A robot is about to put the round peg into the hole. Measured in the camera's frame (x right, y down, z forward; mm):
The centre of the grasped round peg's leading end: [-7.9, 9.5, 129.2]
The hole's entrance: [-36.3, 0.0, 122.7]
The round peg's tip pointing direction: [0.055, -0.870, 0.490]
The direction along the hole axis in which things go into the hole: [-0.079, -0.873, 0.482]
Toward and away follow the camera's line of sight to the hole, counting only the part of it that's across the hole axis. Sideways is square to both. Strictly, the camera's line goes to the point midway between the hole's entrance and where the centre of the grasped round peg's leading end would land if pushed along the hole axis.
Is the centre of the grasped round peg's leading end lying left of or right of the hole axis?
Right
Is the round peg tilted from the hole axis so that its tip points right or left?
Right
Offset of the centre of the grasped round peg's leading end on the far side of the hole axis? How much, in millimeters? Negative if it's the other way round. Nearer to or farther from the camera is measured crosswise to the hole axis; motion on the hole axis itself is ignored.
6
